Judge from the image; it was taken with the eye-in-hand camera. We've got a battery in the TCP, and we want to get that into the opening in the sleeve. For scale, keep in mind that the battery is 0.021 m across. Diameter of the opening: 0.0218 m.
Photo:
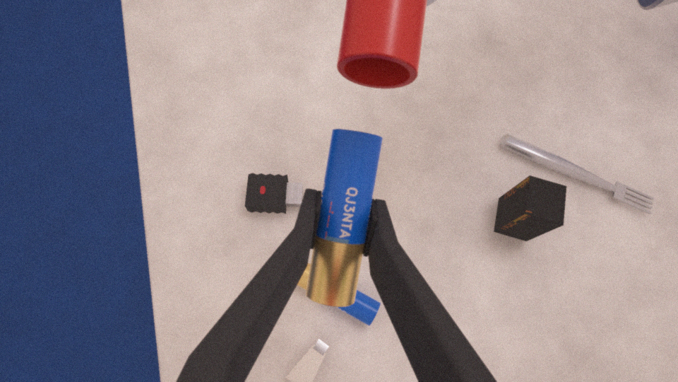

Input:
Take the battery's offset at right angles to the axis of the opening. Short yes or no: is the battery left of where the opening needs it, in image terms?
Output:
Yes
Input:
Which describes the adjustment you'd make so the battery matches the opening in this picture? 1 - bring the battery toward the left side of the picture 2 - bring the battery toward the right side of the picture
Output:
2
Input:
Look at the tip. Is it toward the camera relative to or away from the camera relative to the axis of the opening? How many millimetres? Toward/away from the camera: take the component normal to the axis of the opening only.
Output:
Away, 33.5 mm
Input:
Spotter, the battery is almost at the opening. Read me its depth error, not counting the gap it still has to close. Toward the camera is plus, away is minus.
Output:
-33.5 mm
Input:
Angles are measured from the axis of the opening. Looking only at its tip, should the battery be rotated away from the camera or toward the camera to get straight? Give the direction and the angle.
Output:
Away from the camera, 9.6°
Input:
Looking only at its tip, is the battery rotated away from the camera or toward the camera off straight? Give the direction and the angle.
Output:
Toward the camera, 9.6°
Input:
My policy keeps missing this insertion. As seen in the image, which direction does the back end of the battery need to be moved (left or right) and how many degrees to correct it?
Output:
Right, 1.6 degrees
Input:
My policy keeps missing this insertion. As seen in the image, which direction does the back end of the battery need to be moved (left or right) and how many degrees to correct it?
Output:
Right, 1.6 degrees
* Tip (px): (357, 133)
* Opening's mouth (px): (376, 73)
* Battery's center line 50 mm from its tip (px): (337, 251)
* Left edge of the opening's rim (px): (343, 69)
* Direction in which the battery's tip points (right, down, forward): [0.16, -0.98, -0.06]
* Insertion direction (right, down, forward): [0.14, -0.98, 0.11]
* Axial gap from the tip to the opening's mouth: 11.9 mm
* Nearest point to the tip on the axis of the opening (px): (371, 108)
